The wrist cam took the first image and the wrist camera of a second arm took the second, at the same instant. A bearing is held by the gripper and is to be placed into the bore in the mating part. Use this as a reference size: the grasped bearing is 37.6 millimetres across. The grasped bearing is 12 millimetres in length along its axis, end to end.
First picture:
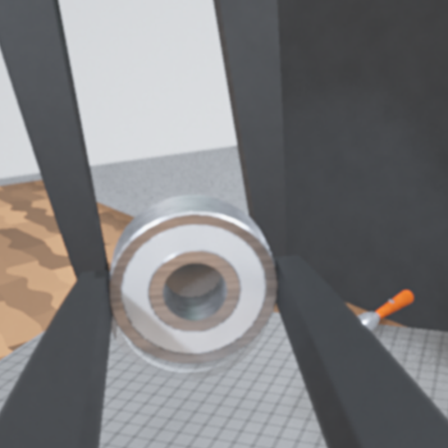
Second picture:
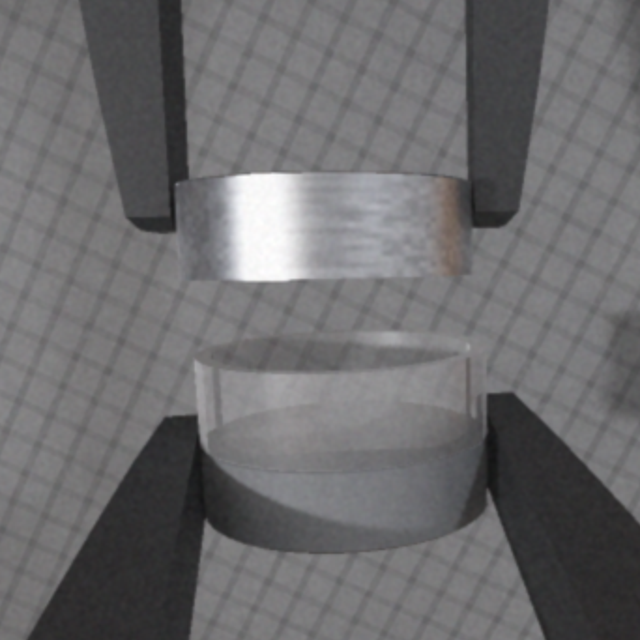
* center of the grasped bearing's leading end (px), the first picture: [192, 270]
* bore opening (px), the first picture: [191, 308]
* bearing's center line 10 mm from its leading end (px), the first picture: [194, 288]
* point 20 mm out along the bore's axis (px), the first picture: [196, 343]
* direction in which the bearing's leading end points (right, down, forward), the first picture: [-0.16, -0.36, 0.92]
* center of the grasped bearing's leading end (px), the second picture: [328, 277]
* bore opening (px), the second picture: [342, 348]
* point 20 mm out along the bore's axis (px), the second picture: [336, 211]
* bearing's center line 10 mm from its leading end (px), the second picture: [325, 198]
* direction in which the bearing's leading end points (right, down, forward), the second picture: [0.02, 0.99, 0.13]
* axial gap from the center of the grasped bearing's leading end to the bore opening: 11.7 mm
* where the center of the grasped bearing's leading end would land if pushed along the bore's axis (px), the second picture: [332, 366]
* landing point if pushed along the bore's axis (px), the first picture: [189, 253]

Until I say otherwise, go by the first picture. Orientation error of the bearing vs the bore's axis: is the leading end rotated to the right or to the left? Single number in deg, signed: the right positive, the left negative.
1

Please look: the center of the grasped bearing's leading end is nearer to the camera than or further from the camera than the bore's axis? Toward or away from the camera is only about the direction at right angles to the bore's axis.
nearer

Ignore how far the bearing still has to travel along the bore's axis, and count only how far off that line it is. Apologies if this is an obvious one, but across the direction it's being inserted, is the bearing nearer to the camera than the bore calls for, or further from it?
nearer

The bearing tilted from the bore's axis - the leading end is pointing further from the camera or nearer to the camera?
nearer

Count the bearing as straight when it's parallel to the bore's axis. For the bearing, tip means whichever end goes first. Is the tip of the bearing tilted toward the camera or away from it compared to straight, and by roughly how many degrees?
Toward the camera, 4°

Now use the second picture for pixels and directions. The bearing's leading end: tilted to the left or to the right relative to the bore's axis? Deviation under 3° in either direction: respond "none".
none

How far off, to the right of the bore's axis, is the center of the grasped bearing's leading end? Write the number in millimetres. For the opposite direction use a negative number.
-1.5

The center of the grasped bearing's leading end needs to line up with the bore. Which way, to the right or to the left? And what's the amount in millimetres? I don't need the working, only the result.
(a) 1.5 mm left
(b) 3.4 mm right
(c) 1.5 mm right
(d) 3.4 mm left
c

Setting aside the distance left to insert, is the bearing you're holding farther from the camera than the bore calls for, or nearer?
Nearer
